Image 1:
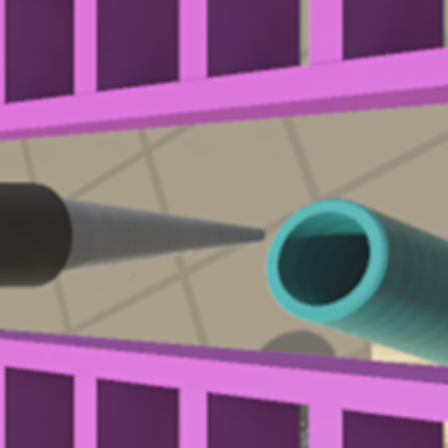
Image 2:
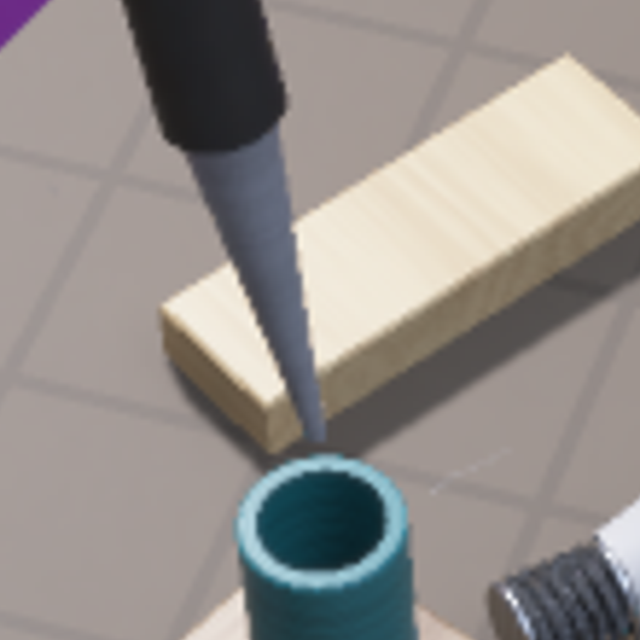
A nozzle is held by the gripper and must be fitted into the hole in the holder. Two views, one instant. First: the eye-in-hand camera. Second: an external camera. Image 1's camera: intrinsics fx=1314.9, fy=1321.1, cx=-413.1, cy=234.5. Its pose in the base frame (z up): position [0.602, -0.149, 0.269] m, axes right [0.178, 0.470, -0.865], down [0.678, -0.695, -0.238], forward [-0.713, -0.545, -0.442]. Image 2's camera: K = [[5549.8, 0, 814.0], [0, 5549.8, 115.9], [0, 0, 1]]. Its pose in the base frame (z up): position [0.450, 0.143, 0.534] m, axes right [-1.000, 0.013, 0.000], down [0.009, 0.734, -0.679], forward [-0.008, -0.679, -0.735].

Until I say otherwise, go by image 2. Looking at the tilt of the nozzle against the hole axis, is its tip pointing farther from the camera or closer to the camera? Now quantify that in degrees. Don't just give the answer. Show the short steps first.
If it were straight, the nozzle would be seen about 40° from end-on
It's seen about 51° from end-on
Its rear end leans 51 - 40 = 11° farther from the camera, so its tip points closer to the camera
Final answer: closer, 11°
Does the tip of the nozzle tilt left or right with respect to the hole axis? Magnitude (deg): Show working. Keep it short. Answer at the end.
Tip at [316, 436]
50 mm back along its center line: [199, 28]
If it were straight, that would be at [280, 86]
The difference has a component of 75.1 px left
At about 10.98 px/mm, that's 75.1 / 10.98 = 6.8 mm
Its rear end leans asin(6.8 / 50) = 8° that way, so its tip points right
Final answer: right, 8°
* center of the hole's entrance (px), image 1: [322, 258]
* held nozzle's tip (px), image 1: [258, 235]
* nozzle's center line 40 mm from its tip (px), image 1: [33, 235]
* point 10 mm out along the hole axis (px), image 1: [275, 241]
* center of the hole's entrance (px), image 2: [321, 521]
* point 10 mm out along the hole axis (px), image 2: [315, 457]
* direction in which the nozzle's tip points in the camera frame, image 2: [0.16, 0.79, 0.60]
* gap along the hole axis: 13.1 mm
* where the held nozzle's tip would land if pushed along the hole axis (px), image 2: [325, 519]
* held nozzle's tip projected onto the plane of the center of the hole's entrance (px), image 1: [320, 257]
